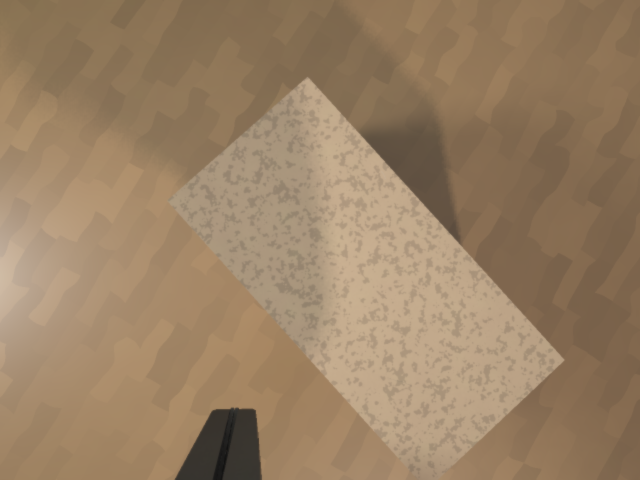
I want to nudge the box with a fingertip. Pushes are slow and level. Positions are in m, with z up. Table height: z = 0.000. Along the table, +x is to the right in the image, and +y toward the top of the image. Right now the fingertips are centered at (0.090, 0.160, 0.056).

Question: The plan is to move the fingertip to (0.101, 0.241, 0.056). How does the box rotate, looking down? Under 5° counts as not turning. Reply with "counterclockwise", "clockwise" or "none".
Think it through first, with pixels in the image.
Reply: The push goes from (236, 415) to (273, 160).
In the image, it goes mostly up.
The center of mass is at (354, 274). Projected to the push's height, it's at (362, 278).
The push's line passes left of the center of mass.
Pushing up, left of the center of mass, turns it clockwise.
Answer: clockwise

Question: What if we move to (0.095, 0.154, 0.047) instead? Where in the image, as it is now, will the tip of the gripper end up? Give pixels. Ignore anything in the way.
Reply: (255, 423)

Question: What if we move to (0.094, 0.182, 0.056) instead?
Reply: (248, 347)

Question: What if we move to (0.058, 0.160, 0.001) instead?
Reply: (188, 366)

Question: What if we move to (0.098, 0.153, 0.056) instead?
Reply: (263, 438)

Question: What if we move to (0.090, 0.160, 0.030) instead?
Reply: (249, 387)

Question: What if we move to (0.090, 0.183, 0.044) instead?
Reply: (242, 336)

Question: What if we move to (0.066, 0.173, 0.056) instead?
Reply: (160, 376)
